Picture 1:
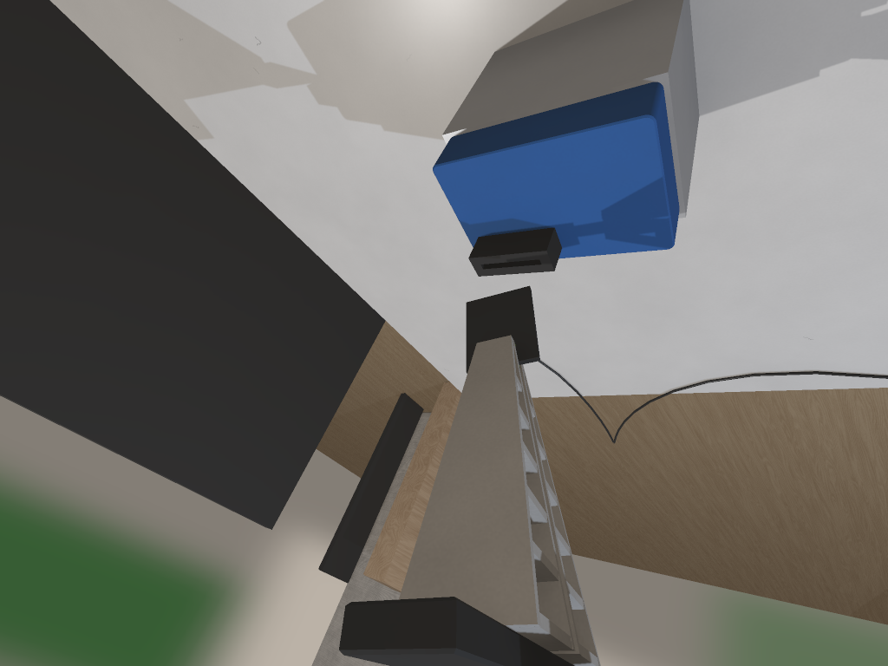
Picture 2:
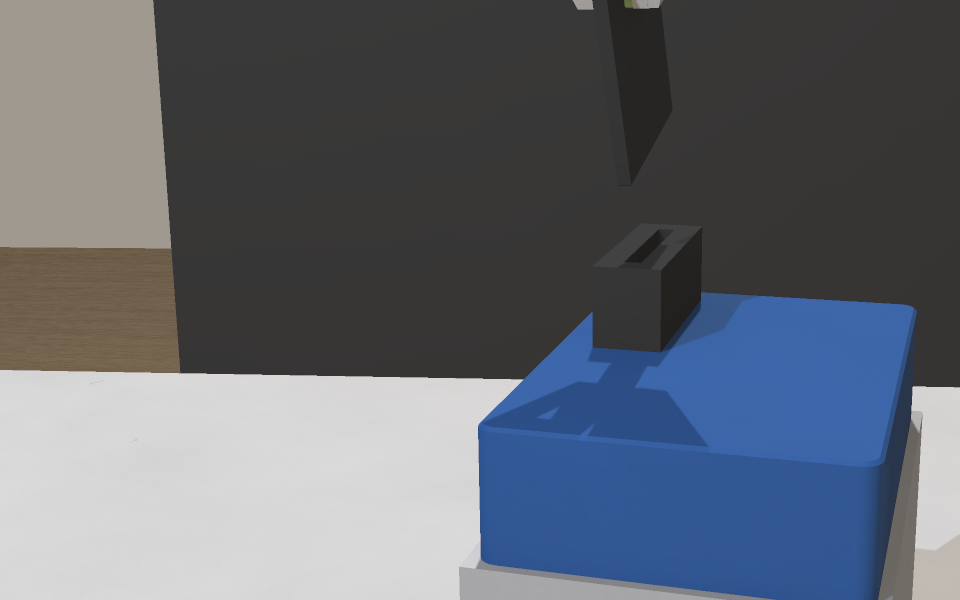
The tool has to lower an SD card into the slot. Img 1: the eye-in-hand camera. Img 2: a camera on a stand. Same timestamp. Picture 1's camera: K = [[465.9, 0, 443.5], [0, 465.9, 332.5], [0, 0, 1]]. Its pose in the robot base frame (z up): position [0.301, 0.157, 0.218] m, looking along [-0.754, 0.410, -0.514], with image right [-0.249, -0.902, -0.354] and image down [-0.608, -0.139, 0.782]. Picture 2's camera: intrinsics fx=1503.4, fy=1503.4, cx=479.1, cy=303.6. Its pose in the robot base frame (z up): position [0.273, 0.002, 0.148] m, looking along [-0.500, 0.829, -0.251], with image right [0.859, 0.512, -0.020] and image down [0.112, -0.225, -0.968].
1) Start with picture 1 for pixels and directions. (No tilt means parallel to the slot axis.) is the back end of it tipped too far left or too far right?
right

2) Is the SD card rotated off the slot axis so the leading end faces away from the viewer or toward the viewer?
away

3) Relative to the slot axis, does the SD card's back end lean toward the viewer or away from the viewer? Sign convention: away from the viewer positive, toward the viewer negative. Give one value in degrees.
-10

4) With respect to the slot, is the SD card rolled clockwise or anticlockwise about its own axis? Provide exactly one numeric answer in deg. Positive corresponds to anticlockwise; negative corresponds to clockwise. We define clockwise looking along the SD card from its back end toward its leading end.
-4

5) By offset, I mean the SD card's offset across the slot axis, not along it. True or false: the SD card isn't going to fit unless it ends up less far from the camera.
True

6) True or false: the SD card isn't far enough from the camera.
False

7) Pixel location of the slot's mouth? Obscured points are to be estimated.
(510, 264)

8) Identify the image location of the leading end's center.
(498, 295)

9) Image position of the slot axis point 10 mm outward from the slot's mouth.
(502, 283)

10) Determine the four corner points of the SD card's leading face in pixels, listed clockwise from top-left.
(466, 301), (529, 285), (531, 289), (468, 305)

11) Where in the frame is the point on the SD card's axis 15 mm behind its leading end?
(500, 326)

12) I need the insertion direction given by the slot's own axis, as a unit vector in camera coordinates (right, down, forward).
[0.35, -0.78, 0.51]

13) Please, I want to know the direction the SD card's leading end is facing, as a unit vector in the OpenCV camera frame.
[0.03, -0.76, 0.65]

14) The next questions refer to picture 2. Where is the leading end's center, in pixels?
(646, 147)

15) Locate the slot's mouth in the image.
(650, 245)

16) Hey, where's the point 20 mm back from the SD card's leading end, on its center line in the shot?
(631, 25)

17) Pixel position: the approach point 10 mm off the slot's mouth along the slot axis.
(651, 181)

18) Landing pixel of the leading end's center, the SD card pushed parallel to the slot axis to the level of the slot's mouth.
(645, 244)

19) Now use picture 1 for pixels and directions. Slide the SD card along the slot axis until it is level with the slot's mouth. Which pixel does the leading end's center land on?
(509, 266)

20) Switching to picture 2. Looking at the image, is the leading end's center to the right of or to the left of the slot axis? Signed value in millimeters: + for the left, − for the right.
0.8

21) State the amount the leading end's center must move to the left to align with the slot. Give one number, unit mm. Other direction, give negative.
-0.8
